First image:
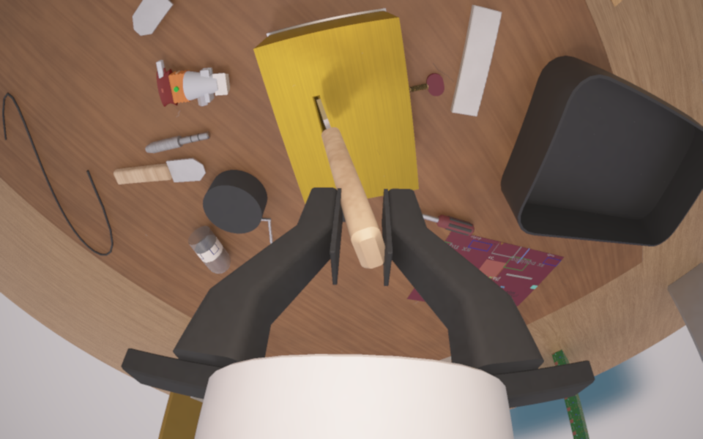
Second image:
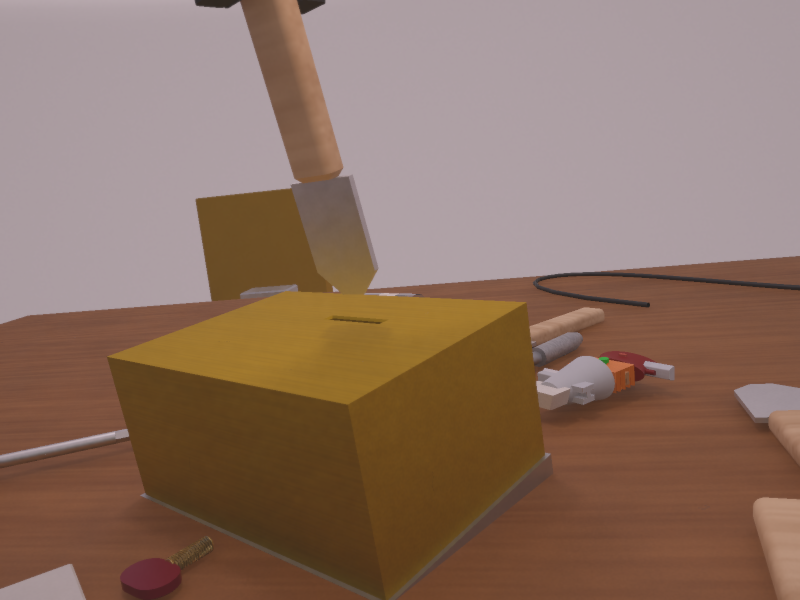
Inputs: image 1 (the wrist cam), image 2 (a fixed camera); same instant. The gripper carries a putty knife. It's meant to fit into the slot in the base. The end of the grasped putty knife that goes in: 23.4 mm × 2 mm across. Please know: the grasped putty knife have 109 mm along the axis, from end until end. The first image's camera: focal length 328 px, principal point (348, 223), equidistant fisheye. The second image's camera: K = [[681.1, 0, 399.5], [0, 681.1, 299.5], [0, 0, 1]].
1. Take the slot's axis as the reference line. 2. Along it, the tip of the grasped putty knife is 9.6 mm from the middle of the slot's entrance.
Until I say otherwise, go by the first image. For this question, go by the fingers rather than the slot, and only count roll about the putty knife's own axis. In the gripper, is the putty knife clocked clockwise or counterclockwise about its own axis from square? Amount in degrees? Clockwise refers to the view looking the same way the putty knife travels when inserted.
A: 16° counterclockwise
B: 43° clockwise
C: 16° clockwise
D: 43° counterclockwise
A
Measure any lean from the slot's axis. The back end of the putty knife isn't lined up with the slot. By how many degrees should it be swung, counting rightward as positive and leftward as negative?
-7°
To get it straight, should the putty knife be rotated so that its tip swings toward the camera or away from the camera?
Toward the camera
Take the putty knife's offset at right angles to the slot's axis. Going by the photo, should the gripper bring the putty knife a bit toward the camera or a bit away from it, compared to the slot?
A bit away from the camera, 5 mm.
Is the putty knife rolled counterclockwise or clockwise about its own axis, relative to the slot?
counterclockwise
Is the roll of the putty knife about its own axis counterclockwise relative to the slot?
yes
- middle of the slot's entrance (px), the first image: (321, 115)
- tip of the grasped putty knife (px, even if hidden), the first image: (323, 113)
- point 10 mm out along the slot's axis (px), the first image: (320, 122)
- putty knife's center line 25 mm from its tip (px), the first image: (329, 131)
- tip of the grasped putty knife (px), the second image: (354, 294)
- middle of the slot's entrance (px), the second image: (354, 319)
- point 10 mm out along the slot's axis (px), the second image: (349, 290)
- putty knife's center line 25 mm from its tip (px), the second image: (332, 218)
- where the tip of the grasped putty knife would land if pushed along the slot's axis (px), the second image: (359, 323)
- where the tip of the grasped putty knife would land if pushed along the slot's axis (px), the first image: (324, 107)
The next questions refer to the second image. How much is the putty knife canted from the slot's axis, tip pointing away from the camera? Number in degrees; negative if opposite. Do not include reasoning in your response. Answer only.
5
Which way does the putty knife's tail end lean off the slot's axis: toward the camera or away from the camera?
toward
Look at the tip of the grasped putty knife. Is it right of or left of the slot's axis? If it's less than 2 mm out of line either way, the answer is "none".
none
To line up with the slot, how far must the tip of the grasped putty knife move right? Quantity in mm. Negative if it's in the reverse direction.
-1
